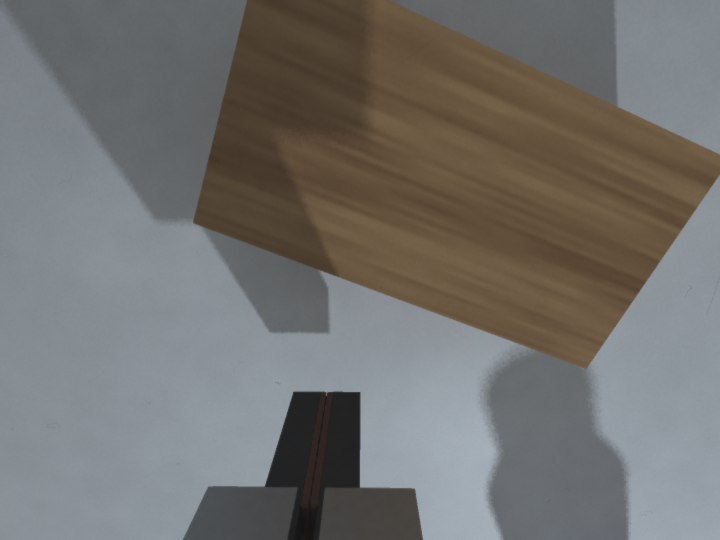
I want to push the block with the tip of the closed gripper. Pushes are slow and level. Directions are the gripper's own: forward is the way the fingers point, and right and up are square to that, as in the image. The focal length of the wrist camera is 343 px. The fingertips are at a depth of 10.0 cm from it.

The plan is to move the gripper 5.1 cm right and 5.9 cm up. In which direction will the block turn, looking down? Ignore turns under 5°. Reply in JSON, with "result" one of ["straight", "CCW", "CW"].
{"result": "CCW"}

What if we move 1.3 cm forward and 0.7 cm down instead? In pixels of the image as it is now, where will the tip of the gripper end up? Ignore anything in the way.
(332, 403)
